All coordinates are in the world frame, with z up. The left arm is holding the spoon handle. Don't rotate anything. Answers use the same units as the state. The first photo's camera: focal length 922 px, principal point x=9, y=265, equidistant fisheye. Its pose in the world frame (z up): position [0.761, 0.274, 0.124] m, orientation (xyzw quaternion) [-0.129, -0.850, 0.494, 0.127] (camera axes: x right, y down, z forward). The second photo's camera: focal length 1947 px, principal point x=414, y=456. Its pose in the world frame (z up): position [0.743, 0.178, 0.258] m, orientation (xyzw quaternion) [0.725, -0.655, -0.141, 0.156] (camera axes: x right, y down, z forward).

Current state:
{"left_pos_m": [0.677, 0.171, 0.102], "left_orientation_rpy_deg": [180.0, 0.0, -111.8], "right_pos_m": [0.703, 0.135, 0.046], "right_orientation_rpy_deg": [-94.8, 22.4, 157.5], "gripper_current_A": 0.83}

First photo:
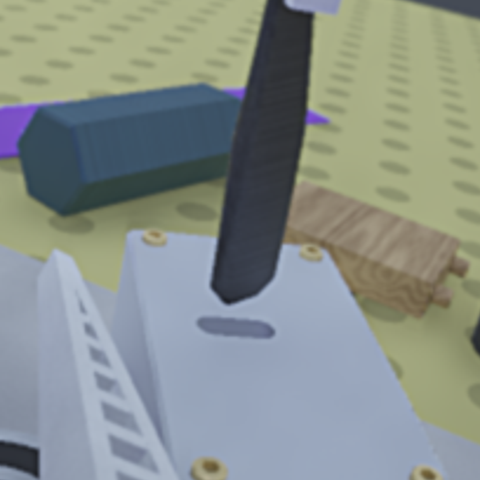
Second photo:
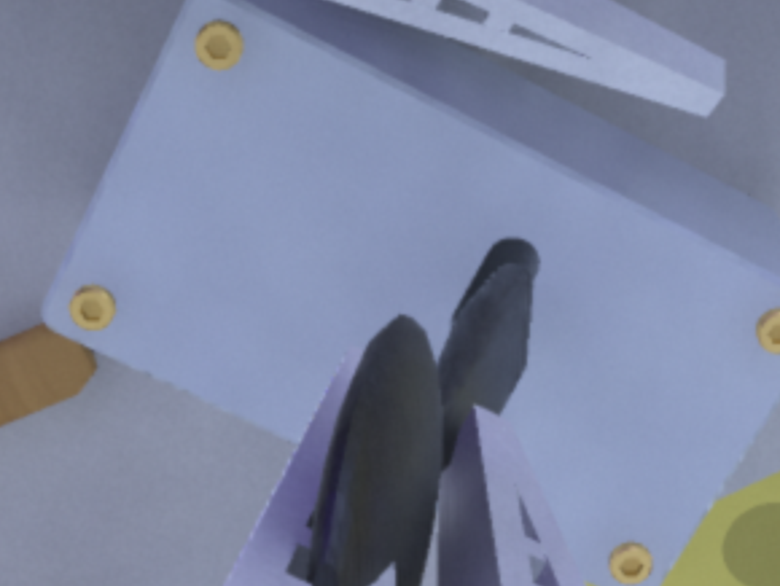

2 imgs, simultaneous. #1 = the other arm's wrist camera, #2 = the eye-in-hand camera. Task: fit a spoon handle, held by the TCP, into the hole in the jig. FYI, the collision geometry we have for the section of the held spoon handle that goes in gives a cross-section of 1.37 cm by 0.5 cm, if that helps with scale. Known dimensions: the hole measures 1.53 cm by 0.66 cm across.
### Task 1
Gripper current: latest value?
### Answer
0.83 A

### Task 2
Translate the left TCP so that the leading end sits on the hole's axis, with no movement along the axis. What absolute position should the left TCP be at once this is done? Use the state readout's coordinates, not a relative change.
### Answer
[0.678, 0.173, 0.102]

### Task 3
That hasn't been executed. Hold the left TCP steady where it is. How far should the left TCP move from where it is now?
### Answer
[0.000, 0.000, 0.000]
